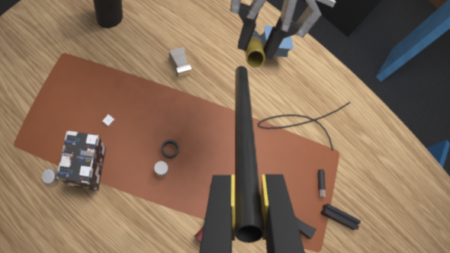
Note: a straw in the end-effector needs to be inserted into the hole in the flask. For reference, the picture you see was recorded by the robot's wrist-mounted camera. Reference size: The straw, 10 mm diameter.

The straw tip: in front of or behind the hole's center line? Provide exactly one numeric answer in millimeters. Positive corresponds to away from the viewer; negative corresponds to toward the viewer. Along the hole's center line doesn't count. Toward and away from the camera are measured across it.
2
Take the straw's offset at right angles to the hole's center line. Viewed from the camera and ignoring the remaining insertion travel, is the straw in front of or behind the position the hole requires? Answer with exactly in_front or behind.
behind
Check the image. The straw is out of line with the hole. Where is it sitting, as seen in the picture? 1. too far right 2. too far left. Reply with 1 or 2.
2
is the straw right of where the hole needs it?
no
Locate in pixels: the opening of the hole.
(255, 58)
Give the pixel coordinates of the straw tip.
(241, 71)
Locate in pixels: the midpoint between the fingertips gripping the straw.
(247, 193)
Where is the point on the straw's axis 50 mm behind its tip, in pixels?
(242, 96)
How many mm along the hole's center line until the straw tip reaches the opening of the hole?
Unclear from this far: about 1 to 29 mm. A closer look would settle it.
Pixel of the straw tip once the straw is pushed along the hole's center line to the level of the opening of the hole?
(240, 62)
